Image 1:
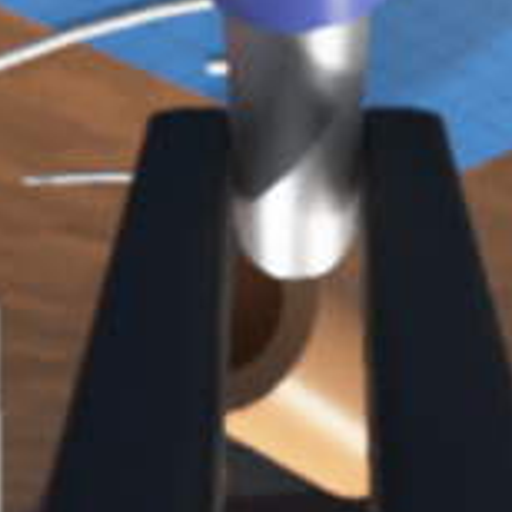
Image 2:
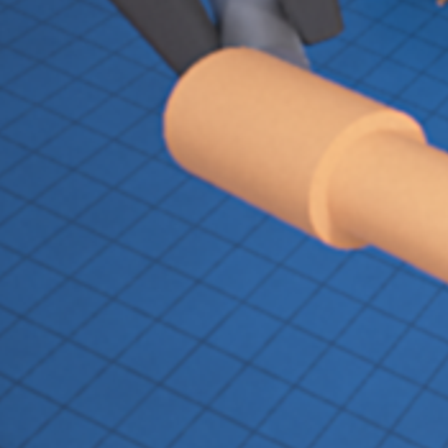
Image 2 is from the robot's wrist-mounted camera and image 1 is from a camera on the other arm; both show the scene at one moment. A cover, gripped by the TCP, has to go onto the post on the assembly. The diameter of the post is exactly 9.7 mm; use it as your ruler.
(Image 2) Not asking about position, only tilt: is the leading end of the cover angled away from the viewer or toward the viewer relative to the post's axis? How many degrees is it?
Away, 6 deg
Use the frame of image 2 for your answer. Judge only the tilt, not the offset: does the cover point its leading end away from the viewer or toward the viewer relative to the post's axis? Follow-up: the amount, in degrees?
Away, 6 deg
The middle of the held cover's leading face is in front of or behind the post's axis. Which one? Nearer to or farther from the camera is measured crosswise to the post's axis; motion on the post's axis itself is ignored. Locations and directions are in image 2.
In front
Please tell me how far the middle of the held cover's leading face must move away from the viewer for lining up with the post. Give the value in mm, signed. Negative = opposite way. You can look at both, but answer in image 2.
2.9
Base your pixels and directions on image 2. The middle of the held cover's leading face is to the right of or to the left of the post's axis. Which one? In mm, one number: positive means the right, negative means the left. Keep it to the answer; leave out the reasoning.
-6.0
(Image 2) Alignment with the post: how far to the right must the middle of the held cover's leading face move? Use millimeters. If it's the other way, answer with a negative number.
6.0
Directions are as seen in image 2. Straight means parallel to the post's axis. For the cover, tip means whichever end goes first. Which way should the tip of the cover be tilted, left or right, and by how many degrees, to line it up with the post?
Right, 30 degrees
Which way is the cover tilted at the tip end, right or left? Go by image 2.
Left
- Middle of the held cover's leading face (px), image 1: (232, 313)
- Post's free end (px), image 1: (295, 221)
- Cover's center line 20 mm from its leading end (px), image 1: (343, 388)
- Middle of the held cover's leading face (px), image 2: (230, 112)
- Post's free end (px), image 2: (272, 76)
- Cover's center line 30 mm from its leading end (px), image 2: (406, 197)
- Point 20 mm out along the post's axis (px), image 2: (304, 169)
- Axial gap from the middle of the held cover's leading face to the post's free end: 9.6 mm
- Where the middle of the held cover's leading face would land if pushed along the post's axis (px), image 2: (217, 69)
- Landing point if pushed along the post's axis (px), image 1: (227, 264)
